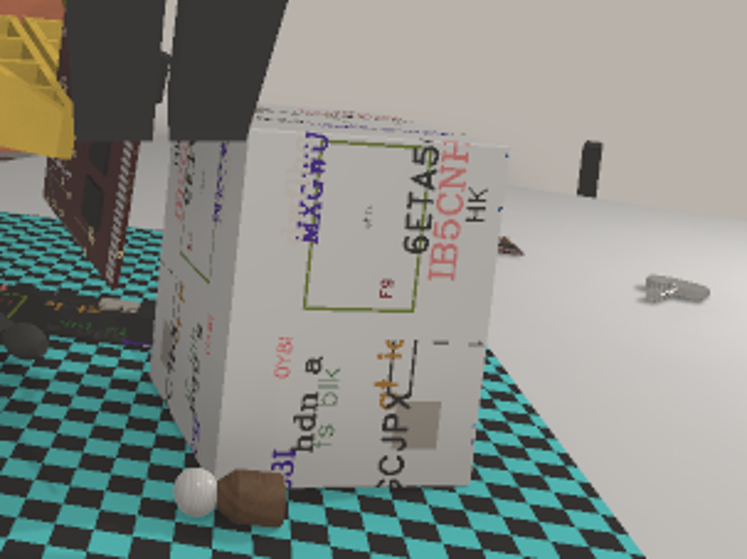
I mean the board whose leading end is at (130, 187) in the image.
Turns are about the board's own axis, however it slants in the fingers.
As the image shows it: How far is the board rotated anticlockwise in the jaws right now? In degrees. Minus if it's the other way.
4
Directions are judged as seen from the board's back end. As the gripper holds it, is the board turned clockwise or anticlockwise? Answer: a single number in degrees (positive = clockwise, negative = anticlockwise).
4
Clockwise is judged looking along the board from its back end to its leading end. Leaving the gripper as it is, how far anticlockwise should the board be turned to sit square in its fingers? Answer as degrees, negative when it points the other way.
4
